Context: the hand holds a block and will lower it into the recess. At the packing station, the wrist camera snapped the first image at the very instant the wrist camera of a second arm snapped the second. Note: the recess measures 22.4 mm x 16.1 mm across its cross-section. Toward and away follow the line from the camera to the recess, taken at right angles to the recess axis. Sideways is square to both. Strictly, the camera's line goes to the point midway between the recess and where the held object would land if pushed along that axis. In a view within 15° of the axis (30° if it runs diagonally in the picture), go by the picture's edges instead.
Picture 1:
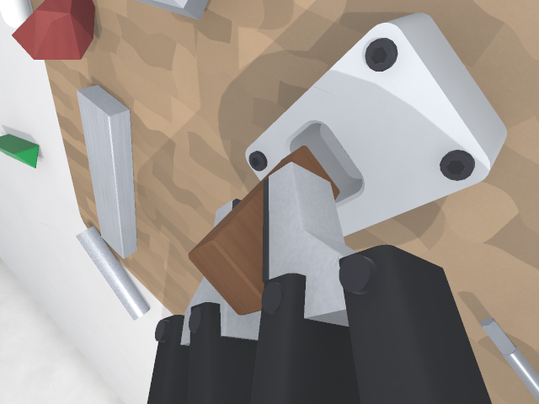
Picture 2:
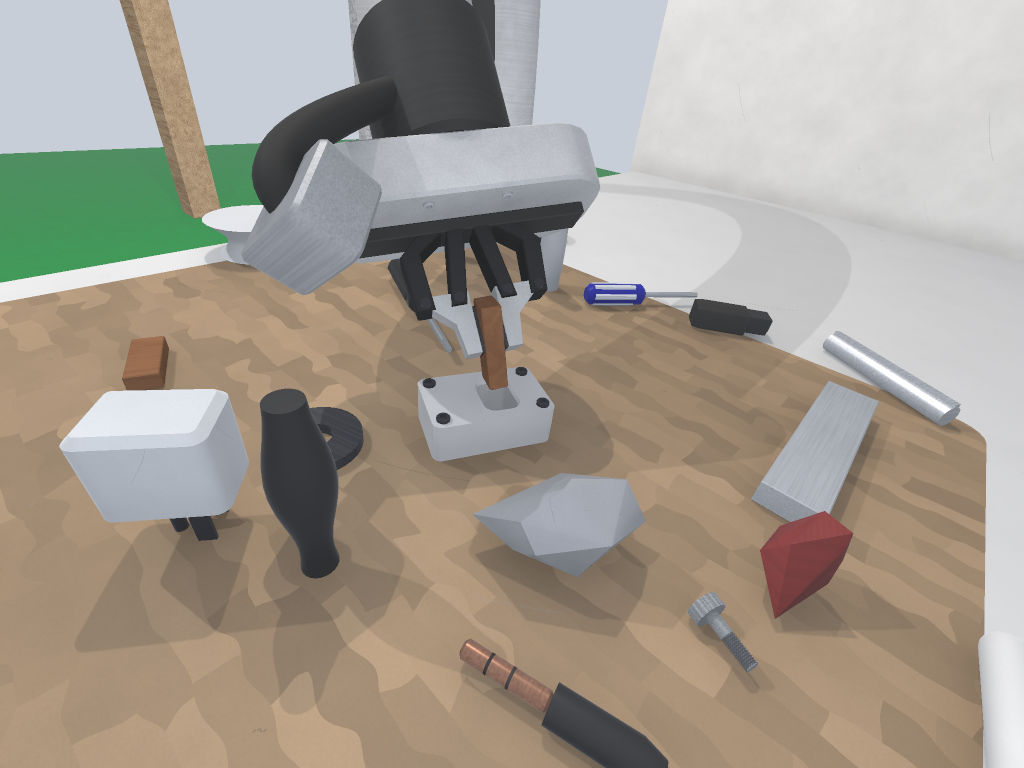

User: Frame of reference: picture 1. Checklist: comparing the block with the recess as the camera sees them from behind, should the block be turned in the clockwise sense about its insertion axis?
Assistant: No
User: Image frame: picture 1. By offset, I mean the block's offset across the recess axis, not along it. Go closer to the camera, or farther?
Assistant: Farther.
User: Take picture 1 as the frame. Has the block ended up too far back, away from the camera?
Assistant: No
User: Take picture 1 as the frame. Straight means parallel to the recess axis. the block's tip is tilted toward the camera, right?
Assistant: no
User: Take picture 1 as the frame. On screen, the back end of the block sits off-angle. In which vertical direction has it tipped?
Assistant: Down
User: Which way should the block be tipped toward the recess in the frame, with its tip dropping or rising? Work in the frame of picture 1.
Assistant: dropping
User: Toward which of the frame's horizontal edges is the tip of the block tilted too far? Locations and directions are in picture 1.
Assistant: Toward the top edge
